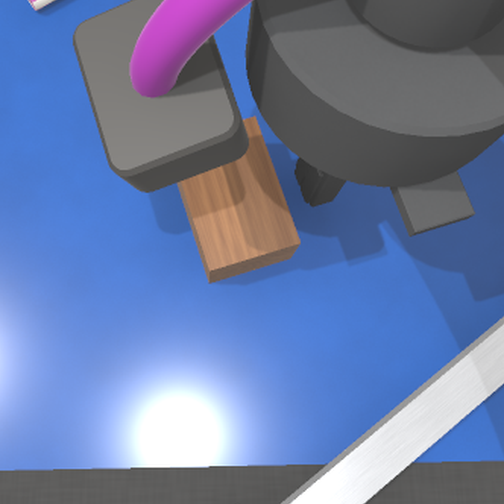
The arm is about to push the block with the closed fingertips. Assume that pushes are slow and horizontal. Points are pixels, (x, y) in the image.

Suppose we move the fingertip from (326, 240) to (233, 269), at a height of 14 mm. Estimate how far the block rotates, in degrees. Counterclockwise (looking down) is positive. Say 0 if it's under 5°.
-43
